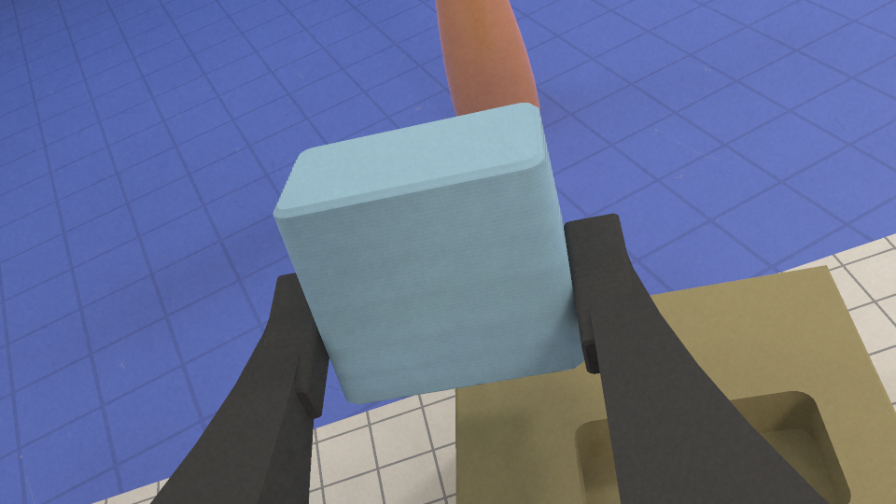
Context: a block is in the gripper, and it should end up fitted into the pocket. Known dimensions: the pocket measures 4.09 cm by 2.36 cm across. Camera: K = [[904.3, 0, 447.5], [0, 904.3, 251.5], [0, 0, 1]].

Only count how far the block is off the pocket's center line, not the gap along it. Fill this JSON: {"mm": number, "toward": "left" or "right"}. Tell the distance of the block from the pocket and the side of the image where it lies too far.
{"mm": 34, "toward": "left"}
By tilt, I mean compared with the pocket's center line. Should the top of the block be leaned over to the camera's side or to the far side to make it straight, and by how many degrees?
To the camera's side, 10.5 degrees.
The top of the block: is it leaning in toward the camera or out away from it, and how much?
Out away from the camera, 10.5 degrees
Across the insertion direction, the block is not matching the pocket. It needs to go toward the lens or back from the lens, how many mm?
Toward the lens, 19 mm.
